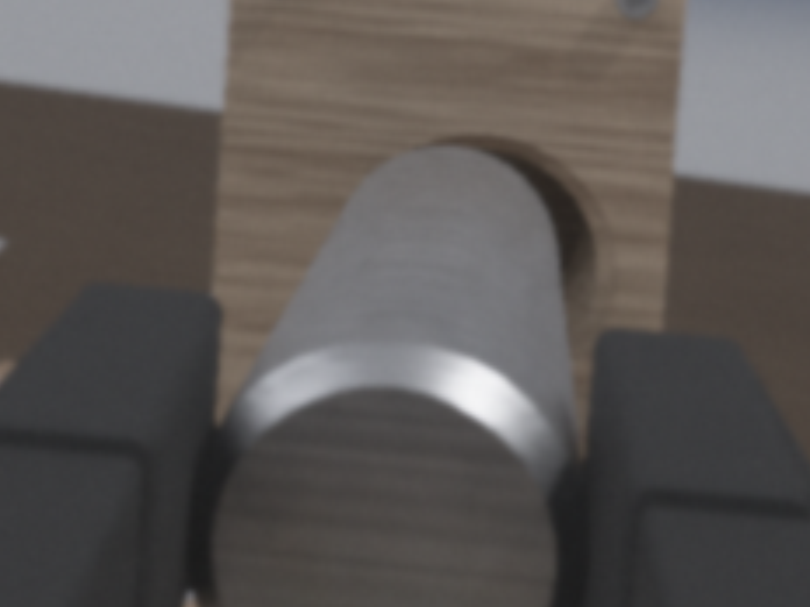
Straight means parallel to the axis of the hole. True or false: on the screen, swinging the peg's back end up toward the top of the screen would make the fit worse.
True

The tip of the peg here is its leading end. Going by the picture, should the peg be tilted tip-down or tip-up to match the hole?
tip-up

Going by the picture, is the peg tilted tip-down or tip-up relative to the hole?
tip-down

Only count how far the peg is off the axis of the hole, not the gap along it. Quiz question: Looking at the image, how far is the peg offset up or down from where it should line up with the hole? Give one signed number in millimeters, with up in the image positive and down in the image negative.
+4.6 mm

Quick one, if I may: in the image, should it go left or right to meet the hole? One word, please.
right
